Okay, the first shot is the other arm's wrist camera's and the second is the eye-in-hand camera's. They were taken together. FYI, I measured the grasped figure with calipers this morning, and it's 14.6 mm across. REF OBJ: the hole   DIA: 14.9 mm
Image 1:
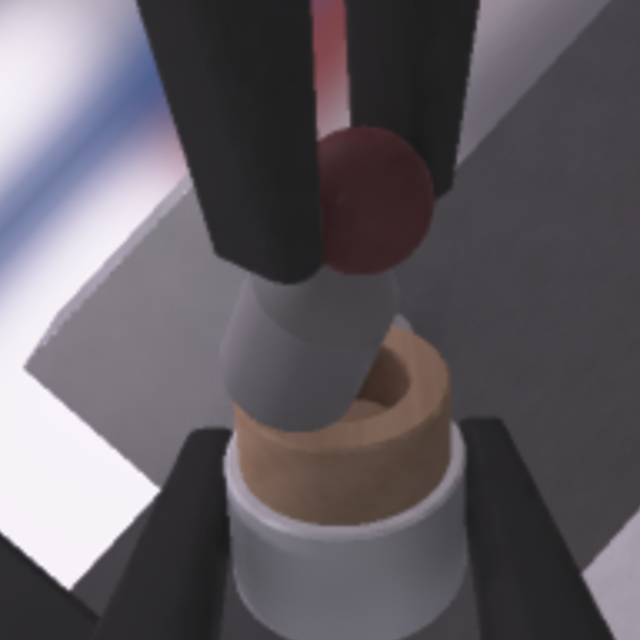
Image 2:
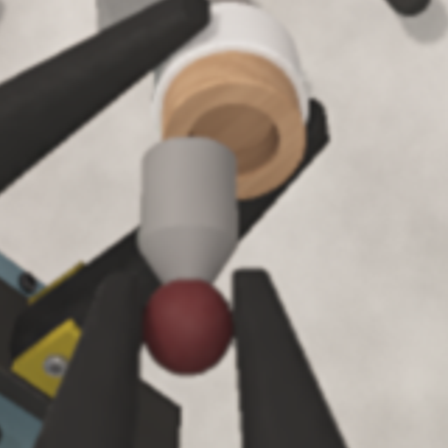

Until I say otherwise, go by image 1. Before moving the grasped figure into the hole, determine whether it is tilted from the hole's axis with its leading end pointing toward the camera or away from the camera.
Away
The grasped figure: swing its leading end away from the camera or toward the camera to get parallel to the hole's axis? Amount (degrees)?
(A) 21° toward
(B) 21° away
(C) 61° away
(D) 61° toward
A
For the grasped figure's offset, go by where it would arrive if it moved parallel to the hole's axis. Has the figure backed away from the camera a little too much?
No
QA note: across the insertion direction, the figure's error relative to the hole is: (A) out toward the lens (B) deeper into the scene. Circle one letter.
A
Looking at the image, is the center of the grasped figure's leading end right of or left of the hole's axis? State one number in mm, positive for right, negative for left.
-5.6
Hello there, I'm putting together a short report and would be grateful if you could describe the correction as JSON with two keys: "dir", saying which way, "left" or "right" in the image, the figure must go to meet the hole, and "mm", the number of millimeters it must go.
{"dir": "right", "mm": 5.6}
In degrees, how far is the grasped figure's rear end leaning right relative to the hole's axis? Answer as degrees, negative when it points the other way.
17
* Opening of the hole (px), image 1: (341, 378)
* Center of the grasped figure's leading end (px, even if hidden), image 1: (288, 370)
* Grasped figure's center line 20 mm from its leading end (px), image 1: (342, 244)
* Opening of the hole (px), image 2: (233, 142)
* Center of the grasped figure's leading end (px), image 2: (189, 158)
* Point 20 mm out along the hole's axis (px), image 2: (240, 223)
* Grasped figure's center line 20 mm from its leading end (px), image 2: (188, 283)
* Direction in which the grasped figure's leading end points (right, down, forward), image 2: [-0.02, -0.78, 0.62]
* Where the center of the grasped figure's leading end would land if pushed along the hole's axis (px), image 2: (188, 141)
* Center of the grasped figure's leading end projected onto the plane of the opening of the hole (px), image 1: (290, 408)
